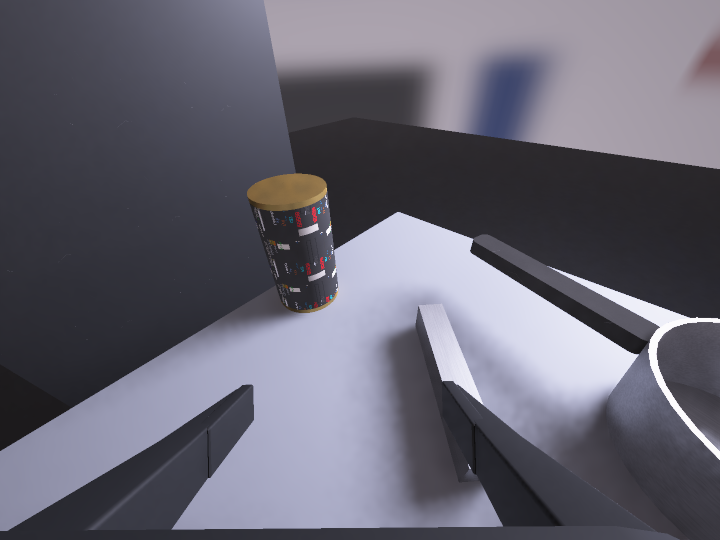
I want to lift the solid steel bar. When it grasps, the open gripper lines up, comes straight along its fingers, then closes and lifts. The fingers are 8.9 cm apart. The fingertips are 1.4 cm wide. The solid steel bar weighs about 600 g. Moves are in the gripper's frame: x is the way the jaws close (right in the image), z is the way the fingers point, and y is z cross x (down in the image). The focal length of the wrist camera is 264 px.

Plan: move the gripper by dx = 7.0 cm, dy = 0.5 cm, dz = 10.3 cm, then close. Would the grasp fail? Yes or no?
No

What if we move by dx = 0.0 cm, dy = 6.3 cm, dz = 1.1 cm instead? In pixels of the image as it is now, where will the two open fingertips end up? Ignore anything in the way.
(265, 513) and (439, 512)

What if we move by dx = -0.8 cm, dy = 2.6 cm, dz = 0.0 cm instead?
(239, 456) and (426, 453)

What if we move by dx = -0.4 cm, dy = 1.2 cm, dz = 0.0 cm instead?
(247, 426) and (434, 423)

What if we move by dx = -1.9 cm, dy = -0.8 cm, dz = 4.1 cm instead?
(251, 357) and (391, 354)

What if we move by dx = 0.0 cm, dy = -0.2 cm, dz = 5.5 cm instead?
(287, 359) and (418, 357)
